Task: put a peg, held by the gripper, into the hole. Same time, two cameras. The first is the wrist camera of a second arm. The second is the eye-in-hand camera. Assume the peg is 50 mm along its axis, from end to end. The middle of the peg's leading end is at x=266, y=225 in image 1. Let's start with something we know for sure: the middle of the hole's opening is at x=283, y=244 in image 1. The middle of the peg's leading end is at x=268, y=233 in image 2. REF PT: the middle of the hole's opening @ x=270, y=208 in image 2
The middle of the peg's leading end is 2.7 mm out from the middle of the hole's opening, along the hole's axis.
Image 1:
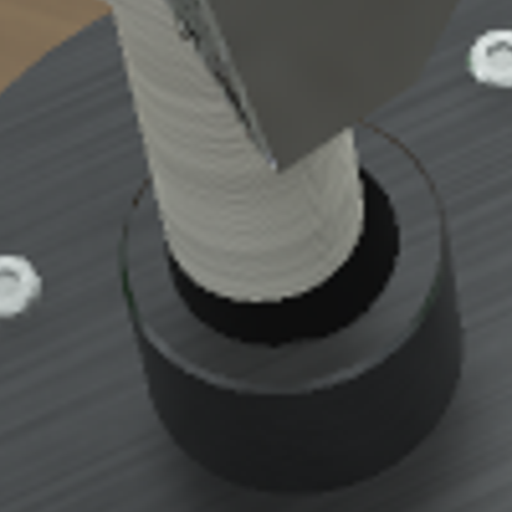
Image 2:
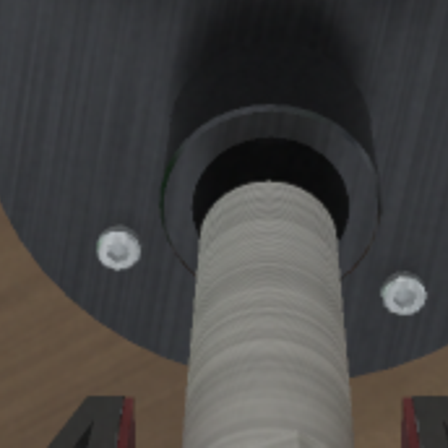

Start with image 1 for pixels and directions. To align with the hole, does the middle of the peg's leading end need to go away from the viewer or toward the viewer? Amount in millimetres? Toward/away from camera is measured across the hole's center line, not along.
0 mm

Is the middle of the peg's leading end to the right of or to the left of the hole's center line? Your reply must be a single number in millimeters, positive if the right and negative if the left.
-1

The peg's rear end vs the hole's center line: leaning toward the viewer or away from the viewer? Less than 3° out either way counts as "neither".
neither

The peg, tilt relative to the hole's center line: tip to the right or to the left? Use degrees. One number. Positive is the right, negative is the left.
0
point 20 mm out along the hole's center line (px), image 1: x=247, y=58
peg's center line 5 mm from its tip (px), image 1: x=257, y=180
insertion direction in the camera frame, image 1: [0.05, 0.55, 0.83]
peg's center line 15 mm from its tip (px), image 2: x=268, y=350
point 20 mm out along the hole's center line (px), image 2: x=271, y=363
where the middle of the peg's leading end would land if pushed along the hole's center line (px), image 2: x=268, y=216
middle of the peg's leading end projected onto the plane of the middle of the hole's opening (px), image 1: x=270, y=249
